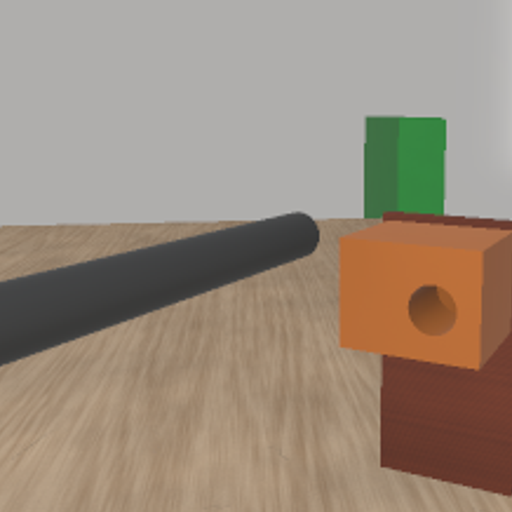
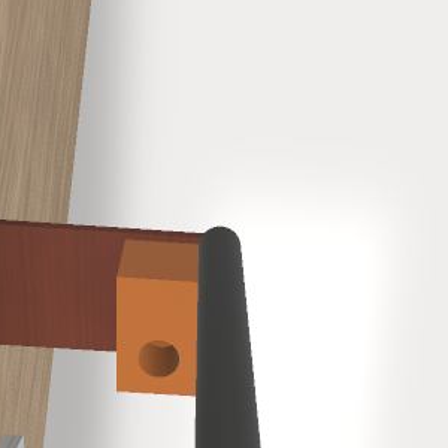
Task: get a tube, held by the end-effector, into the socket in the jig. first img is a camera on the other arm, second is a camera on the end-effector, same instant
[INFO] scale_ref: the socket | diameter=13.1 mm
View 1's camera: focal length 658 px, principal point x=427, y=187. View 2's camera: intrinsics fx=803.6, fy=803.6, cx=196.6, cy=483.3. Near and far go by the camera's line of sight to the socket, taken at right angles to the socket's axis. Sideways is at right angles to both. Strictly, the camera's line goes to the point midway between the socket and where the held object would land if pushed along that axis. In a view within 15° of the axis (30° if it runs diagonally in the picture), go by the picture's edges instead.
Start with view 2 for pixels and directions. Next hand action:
Move the tube 17 mm left and 37 mm farther from the camera. Then guide it straight in.
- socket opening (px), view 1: x=432, y=310
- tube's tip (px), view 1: x=299, y=234
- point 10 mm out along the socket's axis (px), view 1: x=417, y=322
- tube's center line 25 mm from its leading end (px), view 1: x=240, y=252
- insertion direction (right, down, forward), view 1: [0.36, -0.09, 0.93]
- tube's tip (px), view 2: x=219, y=247
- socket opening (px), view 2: x=158, y=359
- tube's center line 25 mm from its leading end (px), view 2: x=221, y=281
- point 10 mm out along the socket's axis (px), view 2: x=157, y=374
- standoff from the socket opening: 1 mm
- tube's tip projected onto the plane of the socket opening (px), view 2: x=219, y=245
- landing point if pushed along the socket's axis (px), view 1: x=301, y=233
